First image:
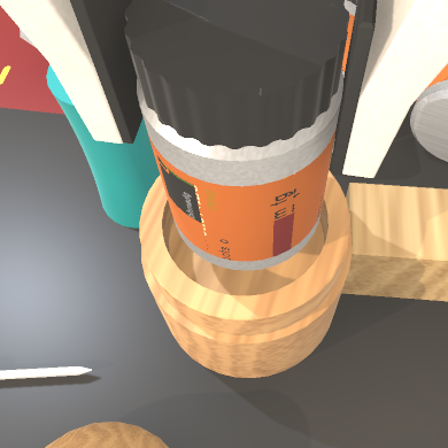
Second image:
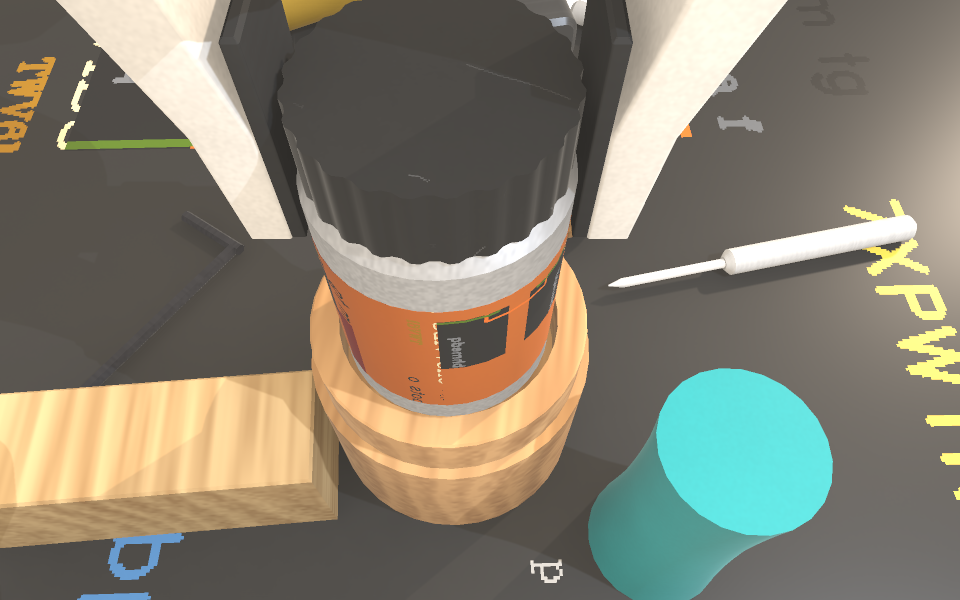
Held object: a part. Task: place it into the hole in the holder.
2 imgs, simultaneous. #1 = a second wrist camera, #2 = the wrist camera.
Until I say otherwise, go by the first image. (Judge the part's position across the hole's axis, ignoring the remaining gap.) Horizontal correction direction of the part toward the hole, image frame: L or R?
L
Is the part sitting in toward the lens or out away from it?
out
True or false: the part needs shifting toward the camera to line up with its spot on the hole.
True
